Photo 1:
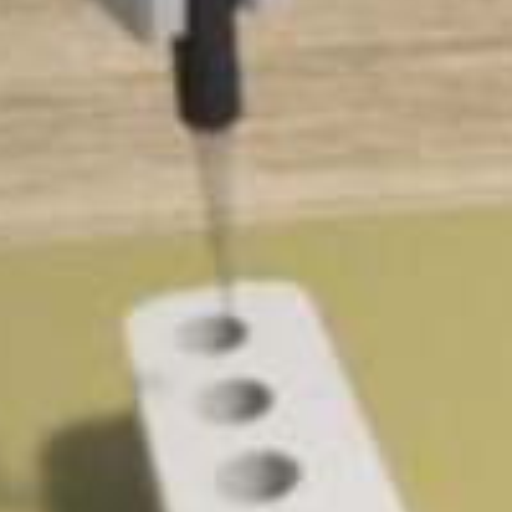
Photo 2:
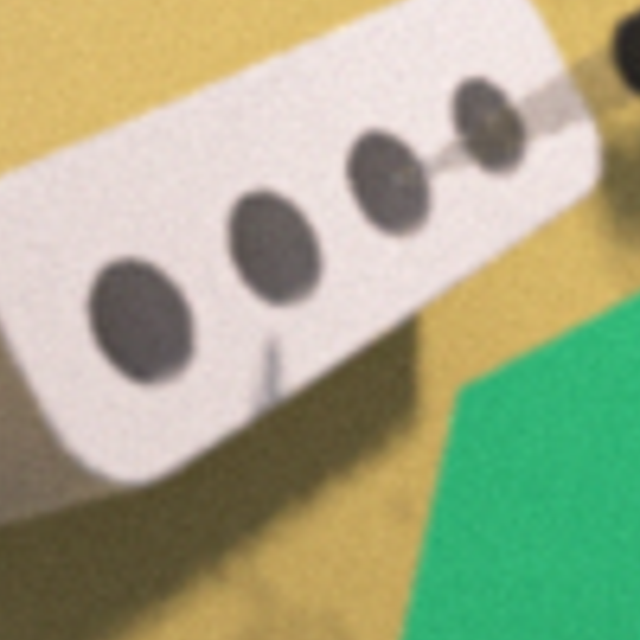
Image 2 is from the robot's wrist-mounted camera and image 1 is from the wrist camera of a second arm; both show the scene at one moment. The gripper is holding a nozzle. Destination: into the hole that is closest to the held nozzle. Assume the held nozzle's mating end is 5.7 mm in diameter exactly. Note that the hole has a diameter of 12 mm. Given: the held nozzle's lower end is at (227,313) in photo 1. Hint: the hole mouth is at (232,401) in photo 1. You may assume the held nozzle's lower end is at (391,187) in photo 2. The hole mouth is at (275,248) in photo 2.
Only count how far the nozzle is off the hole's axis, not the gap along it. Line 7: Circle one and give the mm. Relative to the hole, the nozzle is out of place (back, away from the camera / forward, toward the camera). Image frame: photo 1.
Forward, toward the camera, 1.8 mm
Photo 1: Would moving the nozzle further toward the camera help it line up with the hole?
No
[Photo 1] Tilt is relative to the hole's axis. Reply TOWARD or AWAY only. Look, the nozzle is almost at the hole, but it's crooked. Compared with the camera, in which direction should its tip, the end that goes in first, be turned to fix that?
TOWARD
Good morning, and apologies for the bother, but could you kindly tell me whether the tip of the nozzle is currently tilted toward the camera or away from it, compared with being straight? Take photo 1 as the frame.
Away
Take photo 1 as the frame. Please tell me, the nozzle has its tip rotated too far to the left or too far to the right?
Too far to the left.
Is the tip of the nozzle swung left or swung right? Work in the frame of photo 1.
It's swung left.
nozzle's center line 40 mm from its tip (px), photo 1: (203,39)
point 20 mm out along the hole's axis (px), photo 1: (214,279)
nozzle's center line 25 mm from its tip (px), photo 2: (597,84)
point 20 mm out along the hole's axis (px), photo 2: (417,189)
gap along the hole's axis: 15.6 mm
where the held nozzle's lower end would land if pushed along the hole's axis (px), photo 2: (283,233)
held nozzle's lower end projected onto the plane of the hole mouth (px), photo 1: (240,407)
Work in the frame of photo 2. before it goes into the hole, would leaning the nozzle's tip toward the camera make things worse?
yes
